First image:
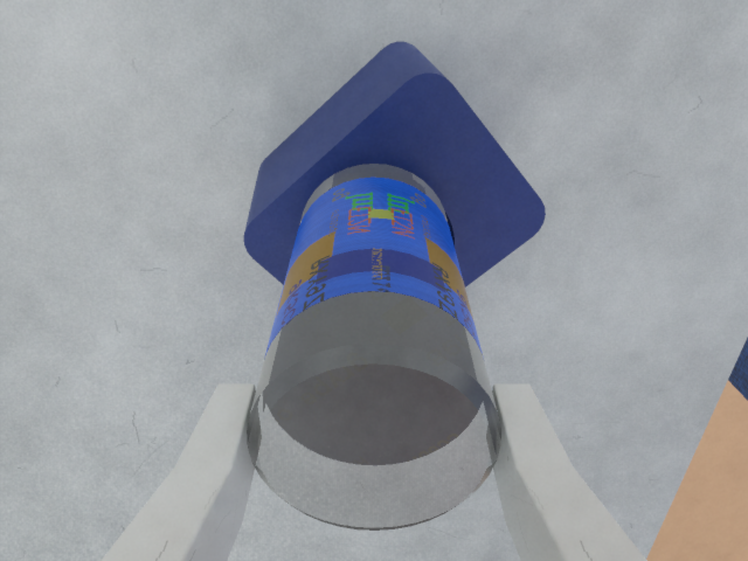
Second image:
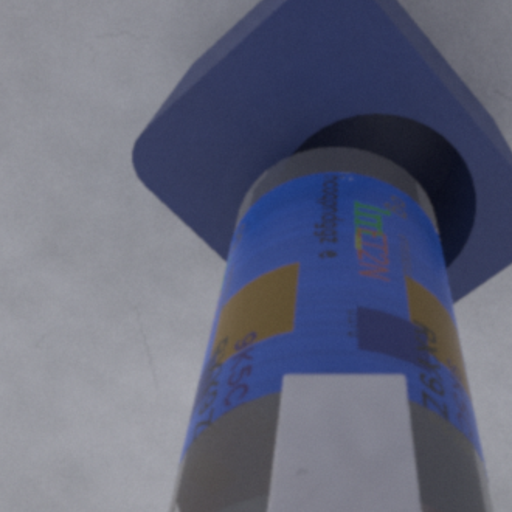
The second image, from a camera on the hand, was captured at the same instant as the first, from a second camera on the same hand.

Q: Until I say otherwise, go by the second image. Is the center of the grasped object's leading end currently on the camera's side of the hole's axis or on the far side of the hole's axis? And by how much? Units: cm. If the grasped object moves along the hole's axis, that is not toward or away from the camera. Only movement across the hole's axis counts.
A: 0.27 cm to the far side
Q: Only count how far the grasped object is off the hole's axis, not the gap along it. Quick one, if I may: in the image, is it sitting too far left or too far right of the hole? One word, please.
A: left
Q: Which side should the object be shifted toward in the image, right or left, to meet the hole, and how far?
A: Right, 7.8 mm
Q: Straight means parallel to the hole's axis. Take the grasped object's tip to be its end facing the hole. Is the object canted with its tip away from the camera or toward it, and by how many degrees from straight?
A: Tip toward the camera, 5.4°
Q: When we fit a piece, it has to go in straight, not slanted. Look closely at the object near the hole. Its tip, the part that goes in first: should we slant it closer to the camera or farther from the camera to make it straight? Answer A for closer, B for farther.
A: B
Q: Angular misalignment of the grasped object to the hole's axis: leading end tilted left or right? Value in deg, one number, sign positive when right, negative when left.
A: 0.1
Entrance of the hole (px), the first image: (383, 250)
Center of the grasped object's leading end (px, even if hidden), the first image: (374, 231)
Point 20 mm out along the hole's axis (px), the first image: (392, 286)
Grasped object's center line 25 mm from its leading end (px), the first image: (374, 278)
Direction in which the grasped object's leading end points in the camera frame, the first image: [0.00, -0.50, 0.86]
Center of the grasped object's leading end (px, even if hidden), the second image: (336, 231)
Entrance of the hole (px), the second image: (375, 210)
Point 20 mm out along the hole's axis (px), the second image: (379, 259)
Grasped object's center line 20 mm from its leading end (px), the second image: (335, 293)
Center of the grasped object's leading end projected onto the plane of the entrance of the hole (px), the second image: (336, 223)
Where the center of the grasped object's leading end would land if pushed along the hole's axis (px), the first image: (372, 225)
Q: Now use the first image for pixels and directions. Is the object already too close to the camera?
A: Yes
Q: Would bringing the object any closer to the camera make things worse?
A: Yes
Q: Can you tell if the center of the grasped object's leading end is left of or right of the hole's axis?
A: Left
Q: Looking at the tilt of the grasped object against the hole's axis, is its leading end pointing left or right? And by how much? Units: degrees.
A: 5.3° right
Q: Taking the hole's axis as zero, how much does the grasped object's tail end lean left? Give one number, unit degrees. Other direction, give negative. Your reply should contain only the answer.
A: 5.3
